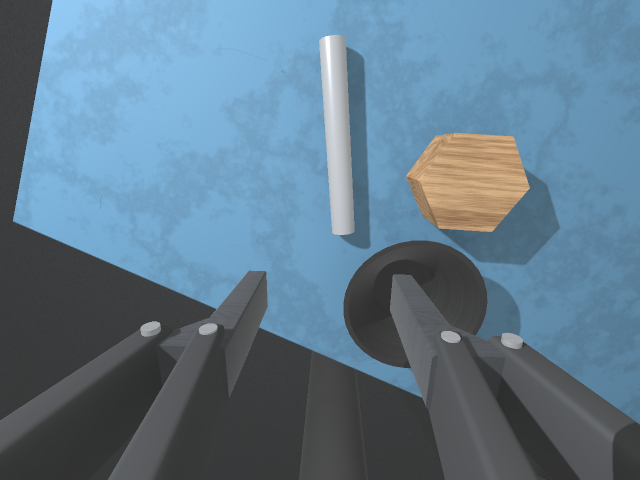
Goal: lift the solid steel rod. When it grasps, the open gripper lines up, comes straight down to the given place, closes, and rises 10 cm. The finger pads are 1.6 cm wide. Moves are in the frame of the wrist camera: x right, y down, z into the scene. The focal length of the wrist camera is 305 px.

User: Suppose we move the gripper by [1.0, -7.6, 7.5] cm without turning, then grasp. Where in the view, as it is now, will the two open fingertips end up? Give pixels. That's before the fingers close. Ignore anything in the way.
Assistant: [301, 155] and [379, 156]

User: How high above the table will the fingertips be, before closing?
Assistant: 1.2 cm

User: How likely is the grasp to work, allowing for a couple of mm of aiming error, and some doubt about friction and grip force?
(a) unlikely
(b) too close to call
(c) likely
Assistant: b
